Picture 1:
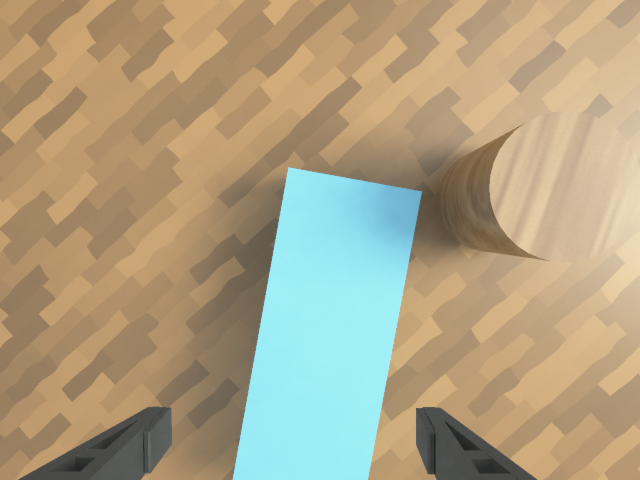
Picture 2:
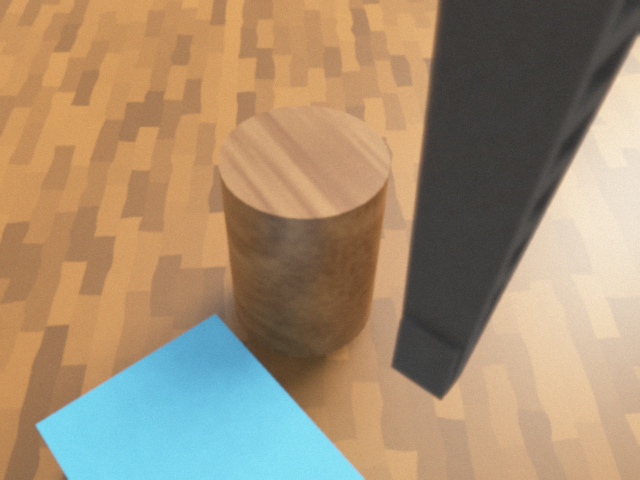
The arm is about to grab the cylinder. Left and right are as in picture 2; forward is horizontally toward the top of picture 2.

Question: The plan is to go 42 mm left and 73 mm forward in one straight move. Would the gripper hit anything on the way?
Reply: No
